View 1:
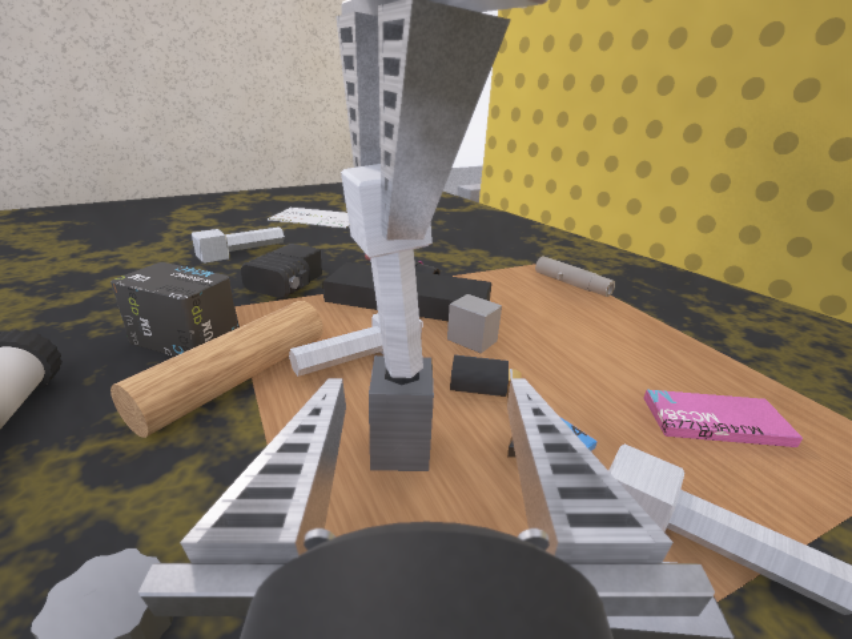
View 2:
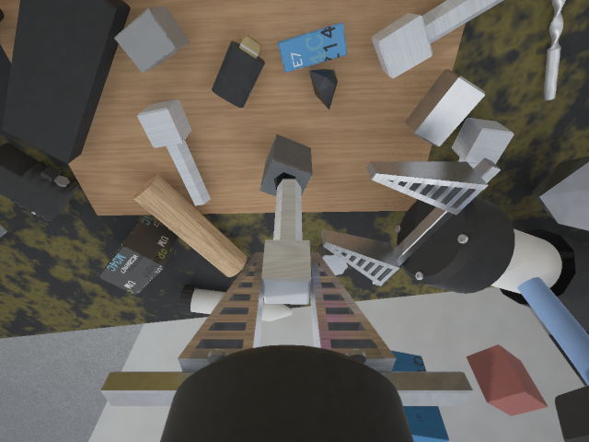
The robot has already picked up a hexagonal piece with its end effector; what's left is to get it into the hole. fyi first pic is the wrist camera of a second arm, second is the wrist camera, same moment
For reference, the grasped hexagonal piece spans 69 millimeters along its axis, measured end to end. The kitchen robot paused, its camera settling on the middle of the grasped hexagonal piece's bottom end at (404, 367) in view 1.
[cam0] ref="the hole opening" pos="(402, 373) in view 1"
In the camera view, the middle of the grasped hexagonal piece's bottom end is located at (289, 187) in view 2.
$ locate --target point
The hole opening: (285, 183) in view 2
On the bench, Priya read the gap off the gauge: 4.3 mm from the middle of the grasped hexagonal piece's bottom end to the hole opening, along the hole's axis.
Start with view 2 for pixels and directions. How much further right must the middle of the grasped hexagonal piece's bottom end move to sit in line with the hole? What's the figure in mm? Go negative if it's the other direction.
-2.3

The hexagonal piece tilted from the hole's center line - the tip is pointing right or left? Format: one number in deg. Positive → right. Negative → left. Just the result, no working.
-1

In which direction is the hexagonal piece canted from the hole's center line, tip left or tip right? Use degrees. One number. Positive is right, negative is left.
-1

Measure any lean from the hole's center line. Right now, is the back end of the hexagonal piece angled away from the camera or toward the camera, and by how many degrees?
Away from the camera, 7 degrees

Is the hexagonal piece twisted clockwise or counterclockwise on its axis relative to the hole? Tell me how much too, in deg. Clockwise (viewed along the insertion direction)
22° counterclockwise

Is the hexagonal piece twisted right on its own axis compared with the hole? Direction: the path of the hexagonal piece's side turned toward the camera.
no
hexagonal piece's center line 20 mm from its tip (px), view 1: (399, 320)
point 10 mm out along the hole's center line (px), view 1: (402, 350)
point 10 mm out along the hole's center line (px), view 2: (284, 192)
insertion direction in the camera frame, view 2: [0.04, -0.62, 0.78]
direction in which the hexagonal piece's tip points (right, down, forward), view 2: [0.02, -0.71, 0.70]
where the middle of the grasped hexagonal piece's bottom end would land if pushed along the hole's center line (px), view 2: (289, 183)
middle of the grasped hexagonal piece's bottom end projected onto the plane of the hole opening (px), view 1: (404, 377)

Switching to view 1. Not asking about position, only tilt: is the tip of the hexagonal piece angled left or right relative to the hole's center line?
right

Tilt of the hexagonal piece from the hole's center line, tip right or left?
right
